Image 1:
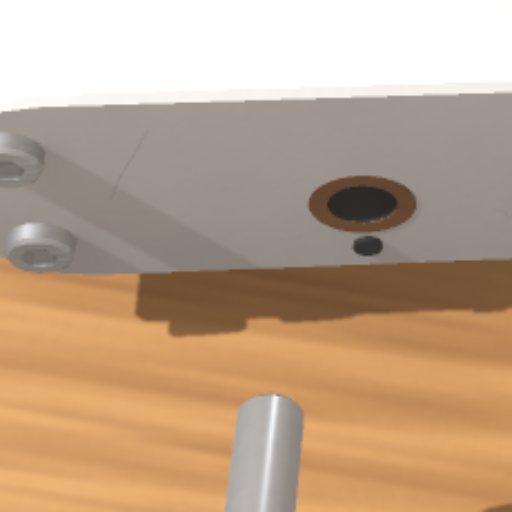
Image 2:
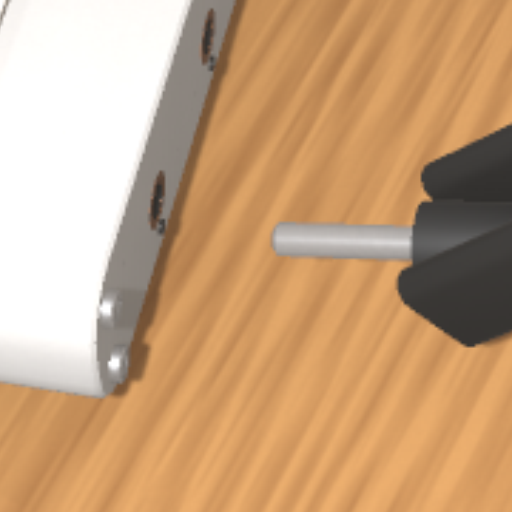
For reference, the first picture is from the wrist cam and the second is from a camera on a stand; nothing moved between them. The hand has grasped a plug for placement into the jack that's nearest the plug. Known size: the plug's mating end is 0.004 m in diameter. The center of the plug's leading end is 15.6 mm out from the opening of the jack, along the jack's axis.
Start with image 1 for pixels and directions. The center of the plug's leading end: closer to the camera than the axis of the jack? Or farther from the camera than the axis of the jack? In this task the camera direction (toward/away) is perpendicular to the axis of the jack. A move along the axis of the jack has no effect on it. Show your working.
Image 1: tip at (271, 407), jack at (362, 204)
Image 2: tip at (275, 239), jack at (157, 200)
Let g be the gap along the axis, d the offset away from image 1's camera, and s the offset to the right in image 1
s ≈ -5.0 mm
In image 1 it looks 12.2 mm out along the axis: 0.85 g + 0.52 d + 0.01 s = 12.2
In image 2 it looks 2.4 mm across the axis (down is positive): 0.68 d - 0.73 s = 2.4
Solving: g = 15.5 mm, d = -1.8 mm
So: closer

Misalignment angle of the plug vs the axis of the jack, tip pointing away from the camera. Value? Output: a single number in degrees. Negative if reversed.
12

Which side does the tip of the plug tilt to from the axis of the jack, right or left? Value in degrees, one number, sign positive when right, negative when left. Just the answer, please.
2
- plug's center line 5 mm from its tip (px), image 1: (263, 478)
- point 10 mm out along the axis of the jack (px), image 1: (357, 339)
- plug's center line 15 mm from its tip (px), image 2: (398, 242)
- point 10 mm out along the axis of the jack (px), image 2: (238, 212)
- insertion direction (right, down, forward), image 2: [-0.98, -0.14, 0.16]
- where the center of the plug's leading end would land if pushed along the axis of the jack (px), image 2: (145, 219)
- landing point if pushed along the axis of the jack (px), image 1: (286, 187)

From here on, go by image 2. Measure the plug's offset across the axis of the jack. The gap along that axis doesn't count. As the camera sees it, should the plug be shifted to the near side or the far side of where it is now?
the far side

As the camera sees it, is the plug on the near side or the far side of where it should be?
the near side
